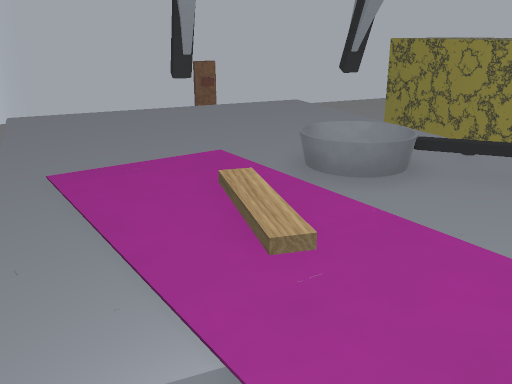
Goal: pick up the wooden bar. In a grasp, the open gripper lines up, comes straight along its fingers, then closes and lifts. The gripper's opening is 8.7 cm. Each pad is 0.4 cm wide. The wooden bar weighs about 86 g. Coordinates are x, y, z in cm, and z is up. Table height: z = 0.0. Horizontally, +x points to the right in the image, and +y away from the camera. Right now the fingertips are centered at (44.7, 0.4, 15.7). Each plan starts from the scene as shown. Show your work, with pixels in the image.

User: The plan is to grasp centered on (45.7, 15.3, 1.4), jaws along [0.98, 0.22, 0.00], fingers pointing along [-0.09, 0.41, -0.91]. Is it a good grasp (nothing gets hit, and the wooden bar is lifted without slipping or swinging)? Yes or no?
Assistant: Open fingertips: (228, 221) and (319, 213)
Their height above the table: 1.4 cm
Way in: clear.
The fingers overlap it by 0.3 cm from their tips.
Width at the pads: 4.2 cm
Once gripped, the pads press on it head-on.
Weight: about 86 g
Center of mass: (258, 202)
The pads can hold that.
Answer: Yes

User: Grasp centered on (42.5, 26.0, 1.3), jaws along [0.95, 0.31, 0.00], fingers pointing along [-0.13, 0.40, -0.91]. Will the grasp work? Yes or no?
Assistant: Open fingertips: (205, 188) and (278, 180)
Their height above the table: 1.3 cm
Way in: clear.
The fingers overlap it by 0.4 cm from their tips.
Width at the pads: 4.1 cm
Once gripped, the pads press on it head-on.
Weight: about 86 g
Center of mass: (258, 202)
The pads can hold that.
Answer: Yes
